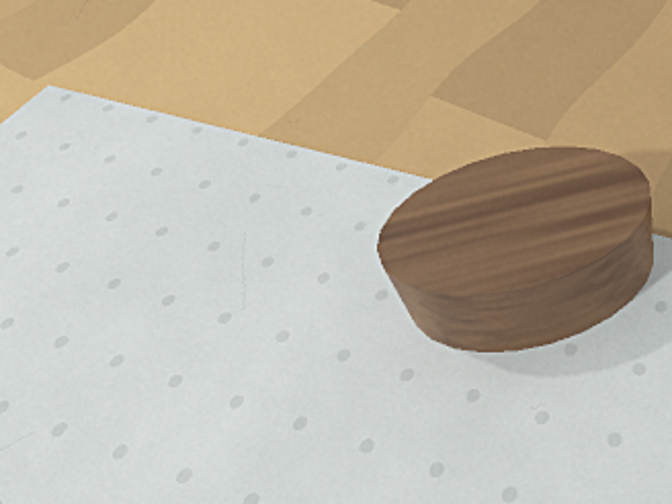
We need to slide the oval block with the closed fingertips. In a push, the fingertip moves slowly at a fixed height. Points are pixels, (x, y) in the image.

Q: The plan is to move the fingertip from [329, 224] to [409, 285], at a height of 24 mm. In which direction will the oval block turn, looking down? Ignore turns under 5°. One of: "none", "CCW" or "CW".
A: CCW
